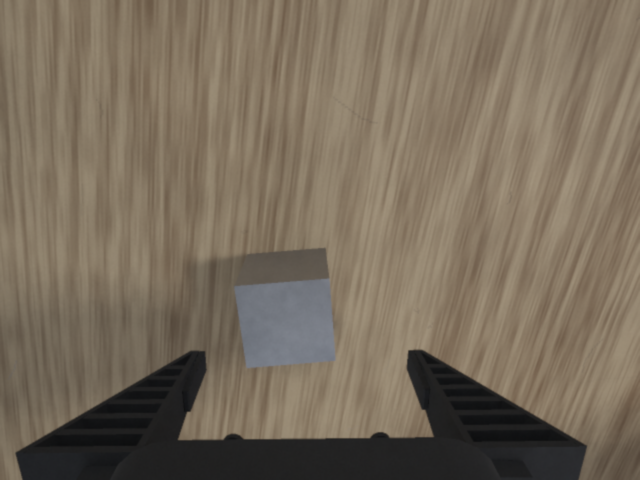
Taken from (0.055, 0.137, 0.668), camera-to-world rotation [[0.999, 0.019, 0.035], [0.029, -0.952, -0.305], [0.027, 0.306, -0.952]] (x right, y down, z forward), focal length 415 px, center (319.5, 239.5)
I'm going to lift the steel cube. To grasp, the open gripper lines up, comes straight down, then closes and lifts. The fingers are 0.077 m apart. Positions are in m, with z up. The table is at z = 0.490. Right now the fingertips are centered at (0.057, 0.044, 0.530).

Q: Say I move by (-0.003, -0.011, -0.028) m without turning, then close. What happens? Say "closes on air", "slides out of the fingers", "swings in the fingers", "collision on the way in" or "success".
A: slides out of the fingers
